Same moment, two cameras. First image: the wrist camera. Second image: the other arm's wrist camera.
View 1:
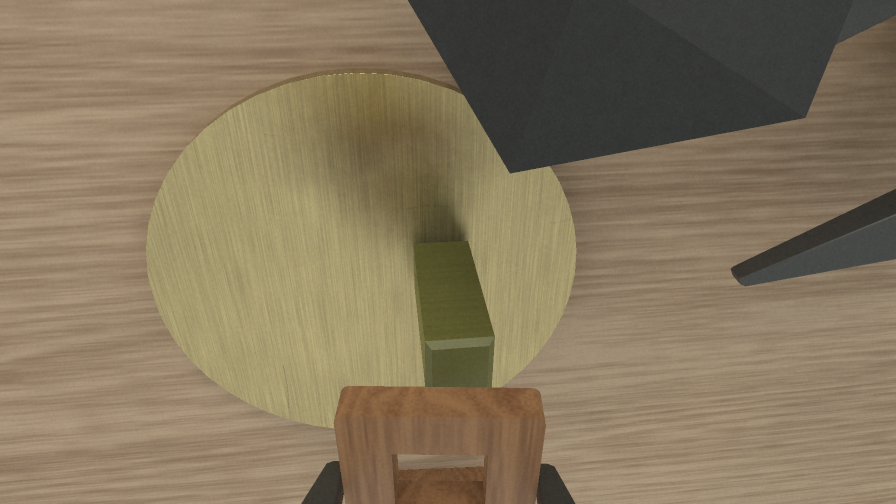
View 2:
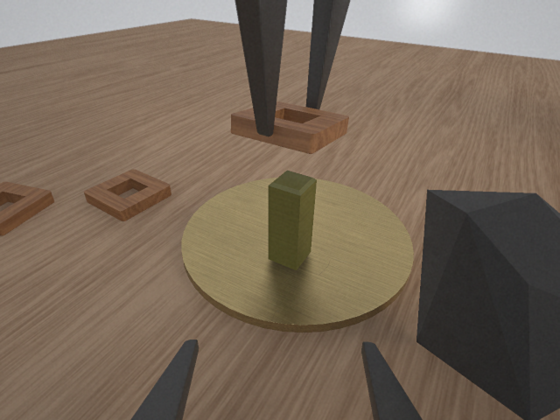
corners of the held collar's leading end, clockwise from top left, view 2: (228, 133), (275, 117), (347, 133), (311, 154)
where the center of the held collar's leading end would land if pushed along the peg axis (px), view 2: (289, 171)
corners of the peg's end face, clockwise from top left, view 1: (431, 350), (489, 345), (487, 387), (432, 392)
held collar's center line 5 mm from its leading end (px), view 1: (440, 473)
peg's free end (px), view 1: (460, 369)
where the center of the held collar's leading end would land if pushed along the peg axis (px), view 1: (432, 387)
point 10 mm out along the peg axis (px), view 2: (293, 159)

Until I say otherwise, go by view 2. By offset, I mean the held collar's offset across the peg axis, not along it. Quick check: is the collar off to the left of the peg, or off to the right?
It's off to the left.
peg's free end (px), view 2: (292, 179)
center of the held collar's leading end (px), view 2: (291, 133)
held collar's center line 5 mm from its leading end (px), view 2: (292, 121)
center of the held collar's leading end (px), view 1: (440, 452)

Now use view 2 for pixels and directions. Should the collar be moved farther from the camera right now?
No

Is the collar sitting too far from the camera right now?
Yes
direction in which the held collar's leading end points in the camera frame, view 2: [-0.08, 0.88, 0.46]
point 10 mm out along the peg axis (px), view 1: (466, 401)

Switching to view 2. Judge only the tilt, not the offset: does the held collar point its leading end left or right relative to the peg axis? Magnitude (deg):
left, 3°

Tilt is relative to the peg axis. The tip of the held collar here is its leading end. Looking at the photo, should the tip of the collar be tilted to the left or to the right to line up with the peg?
To the right.

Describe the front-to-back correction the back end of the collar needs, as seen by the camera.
Leaning toward the camera

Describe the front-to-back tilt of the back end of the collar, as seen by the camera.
Leaning away from the camera

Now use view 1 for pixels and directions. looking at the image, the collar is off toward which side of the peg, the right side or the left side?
the left side

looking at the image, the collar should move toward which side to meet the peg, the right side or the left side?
the right side
